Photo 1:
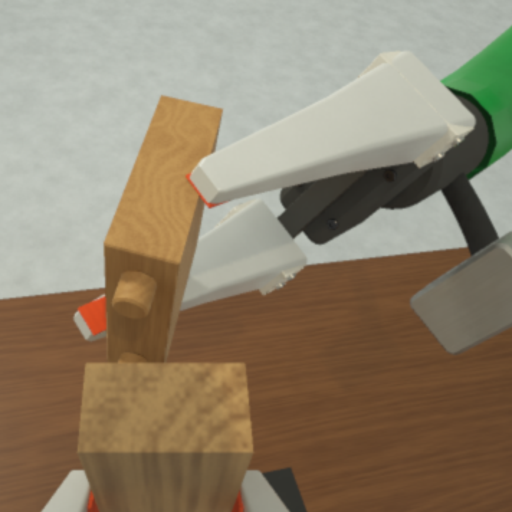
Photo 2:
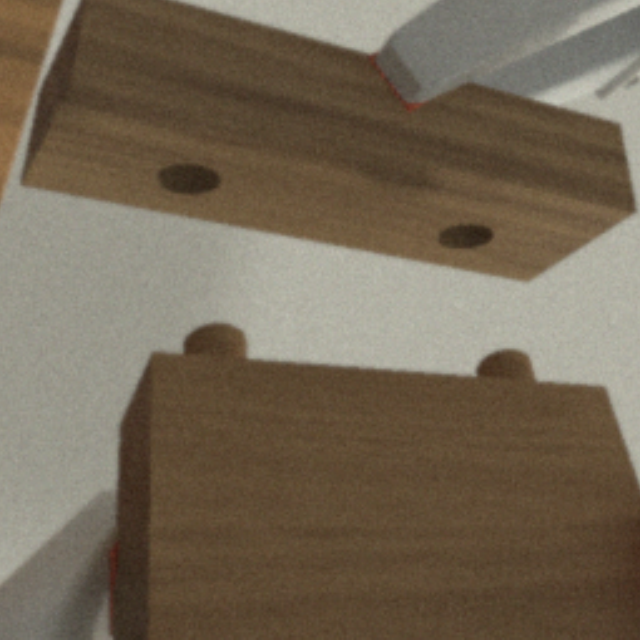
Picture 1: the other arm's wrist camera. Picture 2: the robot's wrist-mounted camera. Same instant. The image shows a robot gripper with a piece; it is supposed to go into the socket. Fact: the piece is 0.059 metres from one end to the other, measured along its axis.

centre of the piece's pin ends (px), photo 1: (127, 351)
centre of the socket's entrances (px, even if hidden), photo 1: (151, 437)
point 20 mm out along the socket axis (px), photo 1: (153, 358)
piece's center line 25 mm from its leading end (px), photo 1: (153, 269)
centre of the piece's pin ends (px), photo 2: (366, 350)
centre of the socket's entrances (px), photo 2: (335, 209)
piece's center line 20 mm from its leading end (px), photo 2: (388, 484)
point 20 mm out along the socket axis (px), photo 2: (334, 341)
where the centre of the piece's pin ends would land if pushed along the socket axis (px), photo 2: (364, 235)
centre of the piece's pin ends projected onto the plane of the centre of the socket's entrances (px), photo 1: (124, 425)
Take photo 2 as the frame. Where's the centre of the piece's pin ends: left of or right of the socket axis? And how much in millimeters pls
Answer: 4.5 mm right
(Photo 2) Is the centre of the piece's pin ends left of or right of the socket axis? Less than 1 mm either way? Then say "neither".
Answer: right
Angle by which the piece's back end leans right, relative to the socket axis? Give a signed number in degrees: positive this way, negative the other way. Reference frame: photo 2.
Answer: 7
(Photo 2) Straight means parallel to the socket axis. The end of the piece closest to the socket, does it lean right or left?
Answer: It leans left.
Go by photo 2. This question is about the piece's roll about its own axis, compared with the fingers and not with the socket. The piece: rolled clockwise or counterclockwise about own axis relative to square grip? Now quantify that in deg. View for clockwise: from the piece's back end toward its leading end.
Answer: 23° clockwise
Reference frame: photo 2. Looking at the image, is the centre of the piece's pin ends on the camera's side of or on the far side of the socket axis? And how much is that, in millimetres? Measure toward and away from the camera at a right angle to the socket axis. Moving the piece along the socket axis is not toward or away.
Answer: 9.1 mm to the far side
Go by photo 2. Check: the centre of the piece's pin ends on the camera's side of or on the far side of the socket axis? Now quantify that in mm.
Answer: 9.1 mm to the far side
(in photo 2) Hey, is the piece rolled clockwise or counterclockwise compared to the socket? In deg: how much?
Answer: 4° counterclockwise
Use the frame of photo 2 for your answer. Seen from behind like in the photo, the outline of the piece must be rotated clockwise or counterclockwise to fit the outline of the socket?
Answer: clockwise
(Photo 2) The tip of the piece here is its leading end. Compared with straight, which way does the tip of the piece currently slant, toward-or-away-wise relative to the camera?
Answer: Away from the camera
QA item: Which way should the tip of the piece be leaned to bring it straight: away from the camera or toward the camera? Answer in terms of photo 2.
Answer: The tip should be leaned 12° toward the camera.
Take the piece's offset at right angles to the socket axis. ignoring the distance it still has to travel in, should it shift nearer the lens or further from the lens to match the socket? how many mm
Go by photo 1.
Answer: further from the lens, 7.8 mm
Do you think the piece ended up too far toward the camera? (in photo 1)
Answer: Yes
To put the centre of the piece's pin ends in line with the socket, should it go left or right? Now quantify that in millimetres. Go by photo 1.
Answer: 6.5 mm right
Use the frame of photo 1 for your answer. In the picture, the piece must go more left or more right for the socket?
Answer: More right
